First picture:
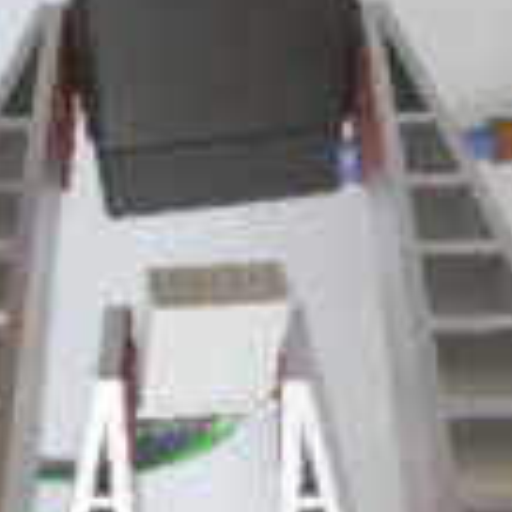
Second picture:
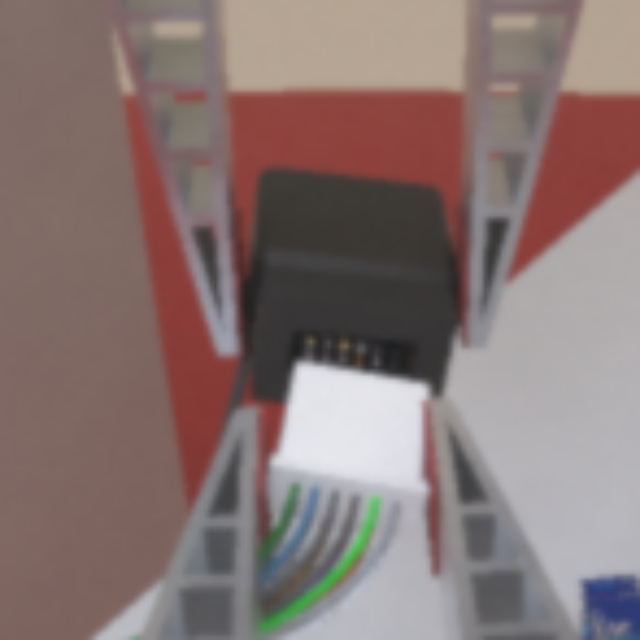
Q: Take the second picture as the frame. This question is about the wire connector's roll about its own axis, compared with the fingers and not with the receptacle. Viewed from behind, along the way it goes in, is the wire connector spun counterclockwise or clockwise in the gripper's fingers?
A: clockwise

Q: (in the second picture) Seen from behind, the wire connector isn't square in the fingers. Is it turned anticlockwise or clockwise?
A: clockwise

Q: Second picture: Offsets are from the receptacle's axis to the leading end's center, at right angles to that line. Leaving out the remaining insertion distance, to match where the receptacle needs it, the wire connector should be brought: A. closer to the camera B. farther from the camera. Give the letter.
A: B

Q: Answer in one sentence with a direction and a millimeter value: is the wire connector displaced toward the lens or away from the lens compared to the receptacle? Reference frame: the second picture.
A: It is displaced 4.4 mm toward the lens.

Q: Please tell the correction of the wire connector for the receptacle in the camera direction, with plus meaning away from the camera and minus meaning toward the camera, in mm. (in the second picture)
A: +4.4 mm

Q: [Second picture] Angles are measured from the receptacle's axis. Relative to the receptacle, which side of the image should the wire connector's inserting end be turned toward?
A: Left

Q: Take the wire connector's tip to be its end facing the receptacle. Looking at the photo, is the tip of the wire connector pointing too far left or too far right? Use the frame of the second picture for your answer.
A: It's pointing too far right.

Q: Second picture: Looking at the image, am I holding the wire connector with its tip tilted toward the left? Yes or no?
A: No

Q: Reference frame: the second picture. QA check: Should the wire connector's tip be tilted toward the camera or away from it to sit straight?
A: The tip should be tilted 5° away from the camera.

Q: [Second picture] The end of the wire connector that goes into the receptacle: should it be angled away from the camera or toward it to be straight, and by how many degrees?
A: Away from the camera, 5°
